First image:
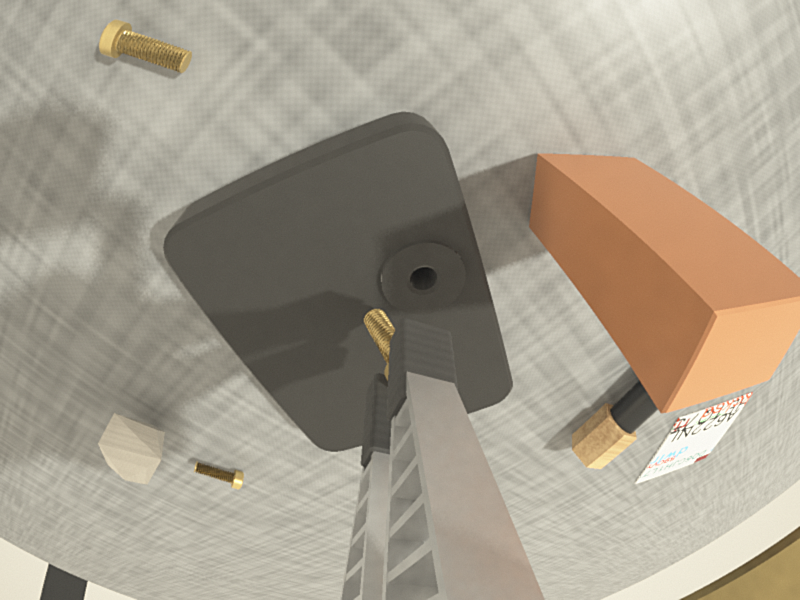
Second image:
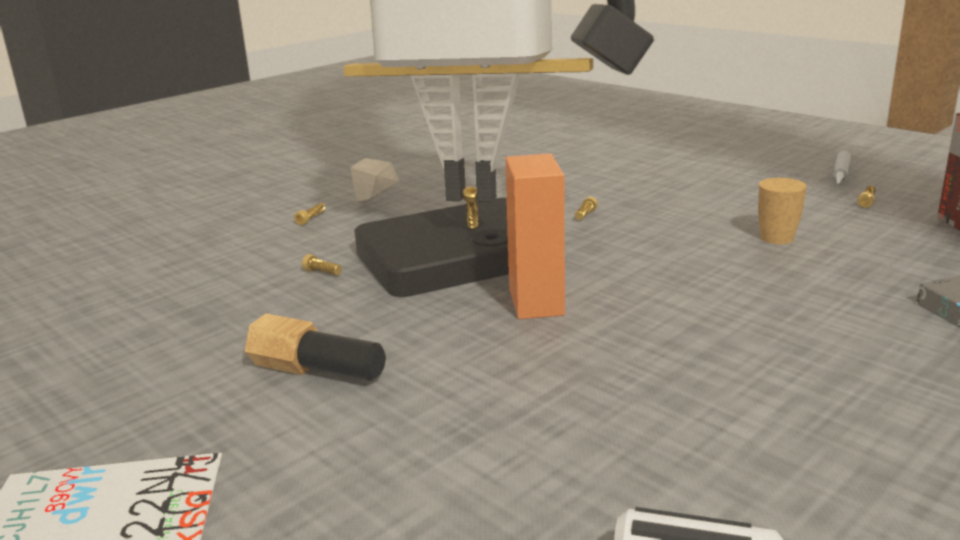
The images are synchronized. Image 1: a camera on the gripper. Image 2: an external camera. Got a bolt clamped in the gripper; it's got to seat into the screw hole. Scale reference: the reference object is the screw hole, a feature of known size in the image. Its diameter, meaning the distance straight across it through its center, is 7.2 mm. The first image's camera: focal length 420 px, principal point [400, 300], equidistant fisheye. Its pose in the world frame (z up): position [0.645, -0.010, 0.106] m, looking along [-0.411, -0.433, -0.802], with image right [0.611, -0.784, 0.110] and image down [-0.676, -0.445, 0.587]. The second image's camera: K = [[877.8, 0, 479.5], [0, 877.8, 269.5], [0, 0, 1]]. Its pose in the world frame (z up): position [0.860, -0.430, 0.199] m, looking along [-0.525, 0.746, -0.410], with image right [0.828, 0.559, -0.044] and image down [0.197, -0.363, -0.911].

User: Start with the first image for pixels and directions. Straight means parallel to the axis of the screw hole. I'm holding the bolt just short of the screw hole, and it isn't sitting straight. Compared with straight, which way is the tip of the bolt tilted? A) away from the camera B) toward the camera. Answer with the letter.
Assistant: B
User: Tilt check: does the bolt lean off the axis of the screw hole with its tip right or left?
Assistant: Left
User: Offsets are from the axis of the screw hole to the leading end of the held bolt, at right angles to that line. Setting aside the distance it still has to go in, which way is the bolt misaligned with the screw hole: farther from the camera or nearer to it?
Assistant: Farther
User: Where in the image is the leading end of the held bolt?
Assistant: [374, 317]
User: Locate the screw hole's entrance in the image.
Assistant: [424, 280]
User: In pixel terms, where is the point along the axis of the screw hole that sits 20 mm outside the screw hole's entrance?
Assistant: [438, 330]
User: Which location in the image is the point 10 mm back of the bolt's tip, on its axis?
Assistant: [388, 341]
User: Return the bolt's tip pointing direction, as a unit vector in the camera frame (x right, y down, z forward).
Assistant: [-0.39, -0.56, 0.73]
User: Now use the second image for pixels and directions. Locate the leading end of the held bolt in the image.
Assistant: [473, 225]
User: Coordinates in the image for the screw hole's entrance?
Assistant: [491, 236]
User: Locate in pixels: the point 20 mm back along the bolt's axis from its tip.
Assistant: [471, 196]
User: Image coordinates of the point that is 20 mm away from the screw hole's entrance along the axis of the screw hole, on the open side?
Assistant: [490, 202]
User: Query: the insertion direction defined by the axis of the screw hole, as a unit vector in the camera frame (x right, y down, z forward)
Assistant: [0.04, 0.91, 0.41]
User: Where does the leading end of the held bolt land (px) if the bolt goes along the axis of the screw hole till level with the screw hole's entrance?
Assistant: [473, 228]
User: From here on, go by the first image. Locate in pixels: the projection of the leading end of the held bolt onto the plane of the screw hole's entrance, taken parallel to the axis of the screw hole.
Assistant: [373, 312]
